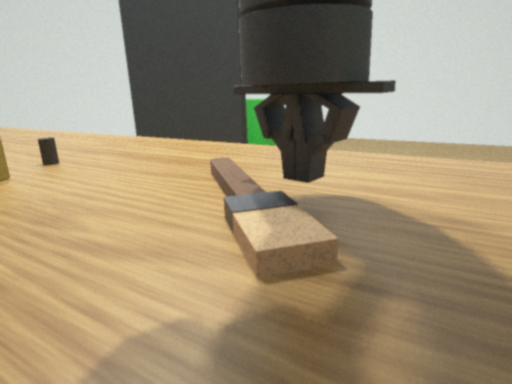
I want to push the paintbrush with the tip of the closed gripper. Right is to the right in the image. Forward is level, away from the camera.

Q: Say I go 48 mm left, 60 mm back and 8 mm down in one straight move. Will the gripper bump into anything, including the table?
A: Yes.
